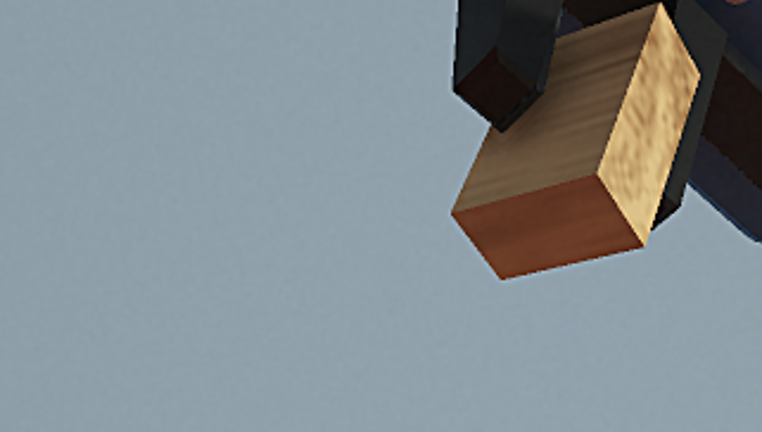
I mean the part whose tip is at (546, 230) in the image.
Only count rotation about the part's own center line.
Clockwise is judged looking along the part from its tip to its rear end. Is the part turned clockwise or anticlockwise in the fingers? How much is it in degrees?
Clockwise, 19°
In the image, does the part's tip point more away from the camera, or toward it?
Toward
